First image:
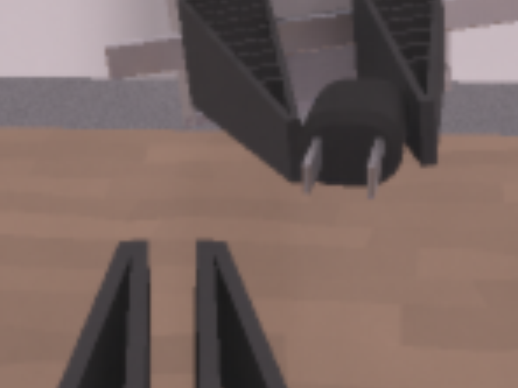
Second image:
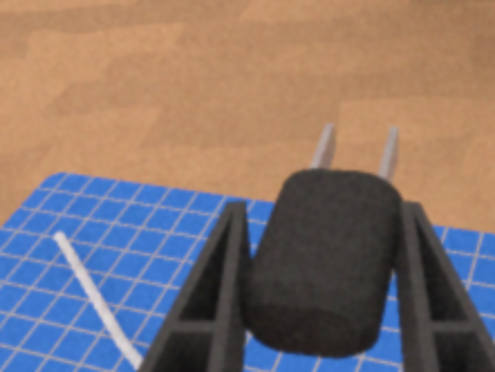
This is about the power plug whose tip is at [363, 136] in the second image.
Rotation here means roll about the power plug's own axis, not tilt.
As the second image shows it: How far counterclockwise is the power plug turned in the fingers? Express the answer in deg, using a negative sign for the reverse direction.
6

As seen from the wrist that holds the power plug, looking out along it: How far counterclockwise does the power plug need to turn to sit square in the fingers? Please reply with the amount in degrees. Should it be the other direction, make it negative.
-6

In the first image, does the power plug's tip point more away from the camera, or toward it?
toward
